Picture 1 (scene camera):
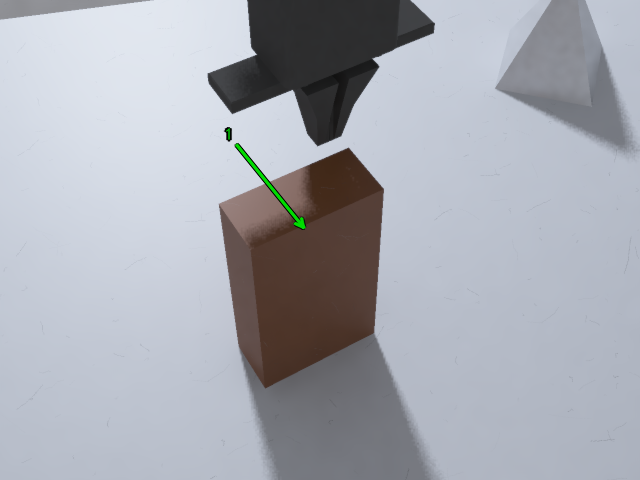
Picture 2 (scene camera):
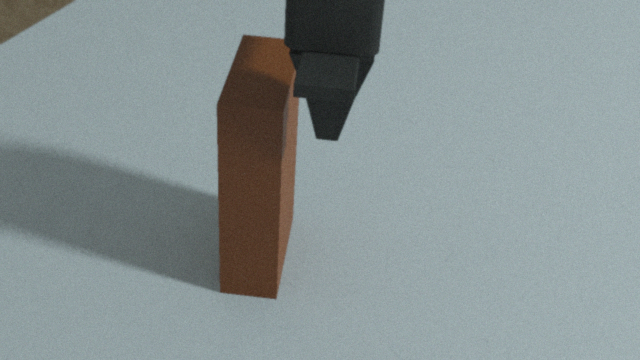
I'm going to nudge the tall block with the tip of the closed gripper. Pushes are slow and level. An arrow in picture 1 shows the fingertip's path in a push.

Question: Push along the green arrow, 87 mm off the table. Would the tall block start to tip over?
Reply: Yes
